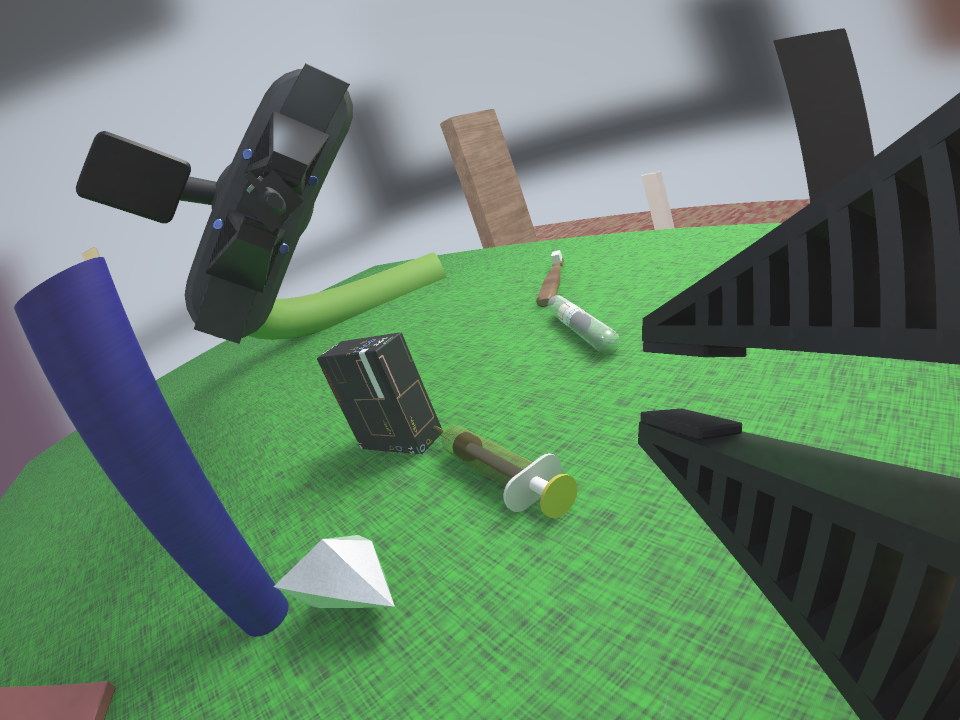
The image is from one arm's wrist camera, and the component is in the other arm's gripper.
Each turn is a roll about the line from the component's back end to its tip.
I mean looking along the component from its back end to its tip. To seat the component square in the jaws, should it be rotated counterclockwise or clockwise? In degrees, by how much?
clockwise, 23°

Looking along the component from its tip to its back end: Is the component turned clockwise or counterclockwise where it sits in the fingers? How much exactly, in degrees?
clockwise, 23°

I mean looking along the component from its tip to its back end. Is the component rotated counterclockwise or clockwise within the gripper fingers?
clockwise
